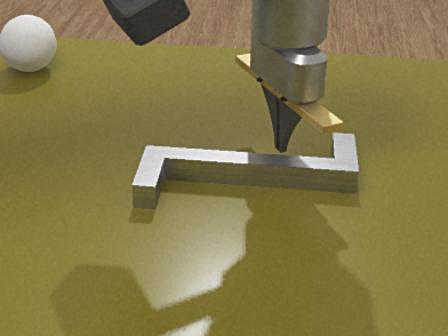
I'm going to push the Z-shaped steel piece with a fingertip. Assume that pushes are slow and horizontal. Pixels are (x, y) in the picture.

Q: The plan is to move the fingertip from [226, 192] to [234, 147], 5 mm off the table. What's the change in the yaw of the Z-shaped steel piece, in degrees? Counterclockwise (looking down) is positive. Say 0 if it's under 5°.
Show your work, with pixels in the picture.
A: In the picture, it goes mostly up.
The center of mass is at [248, 169].
The push's line passes left of the center of mass.
Pushing up, left of the center of mass, turns it clockwise.
Answer: -33
